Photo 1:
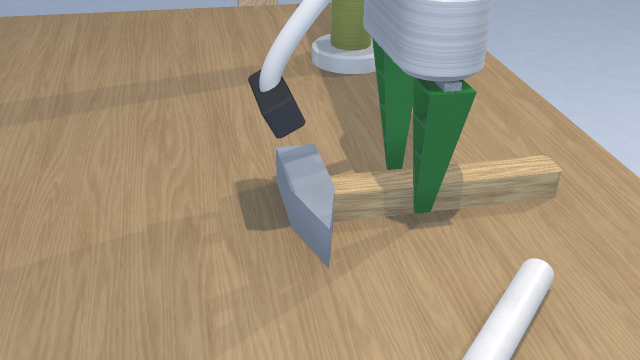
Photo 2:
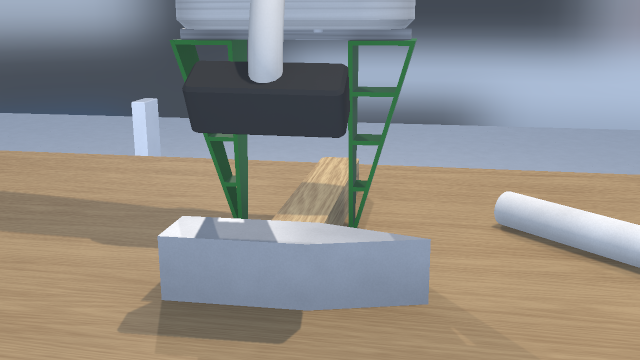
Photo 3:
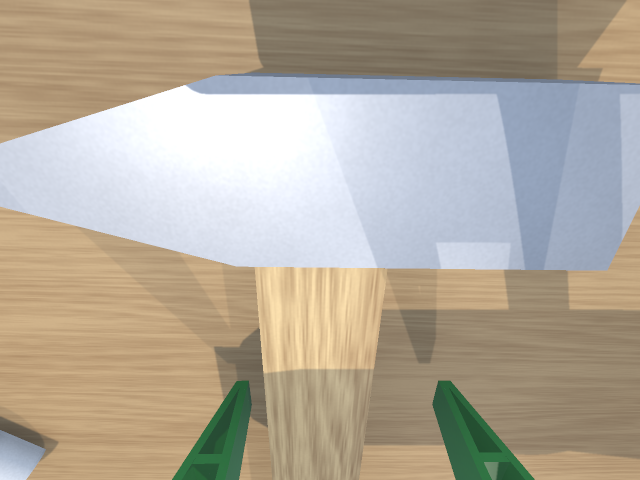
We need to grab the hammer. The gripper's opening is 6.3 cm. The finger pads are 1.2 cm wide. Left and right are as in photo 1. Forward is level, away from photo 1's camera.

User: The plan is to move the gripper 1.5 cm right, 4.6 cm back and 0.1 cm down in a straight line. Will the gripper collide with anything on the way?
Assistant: Yes
